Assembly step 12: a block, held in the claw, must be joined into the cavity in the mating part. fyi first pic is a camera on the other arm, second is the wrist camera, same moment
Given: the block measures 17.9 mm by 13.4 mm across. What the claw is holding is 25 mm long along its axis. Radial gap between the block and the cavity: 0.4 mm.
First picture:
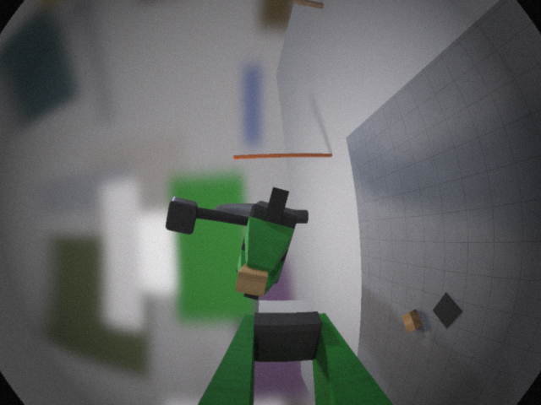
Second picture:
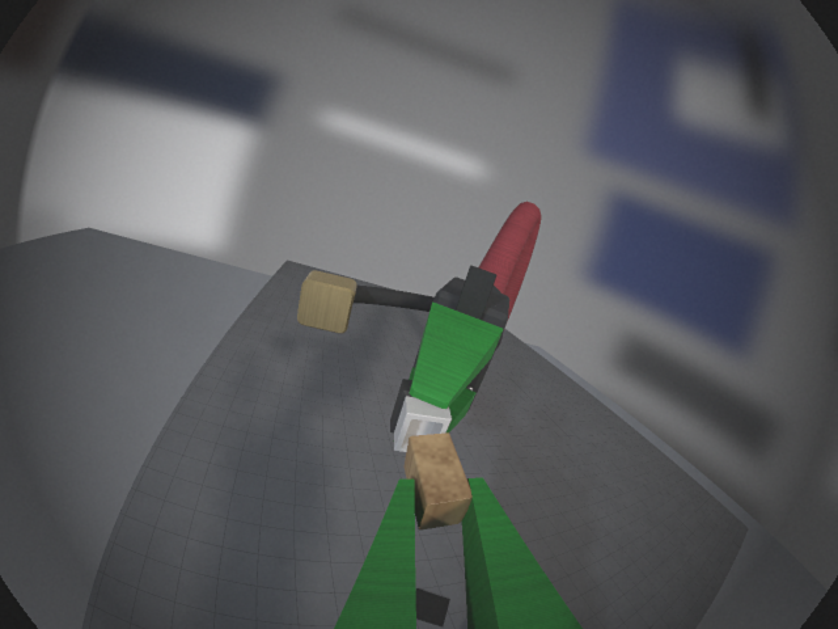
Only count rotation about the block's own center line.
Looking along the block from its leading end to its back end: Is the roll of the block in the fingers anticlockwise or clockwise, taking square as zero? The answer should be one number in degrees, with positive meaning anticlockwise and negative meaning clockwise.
5.6
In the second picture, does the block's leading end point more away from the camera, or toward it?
Away
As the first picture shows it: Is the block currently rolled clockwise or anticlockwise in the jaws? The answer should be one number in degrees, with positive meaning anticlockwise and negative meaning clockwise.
5.6
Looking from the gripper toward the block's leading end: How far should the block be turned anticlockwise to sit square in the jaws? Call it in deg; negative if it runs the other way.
5.6
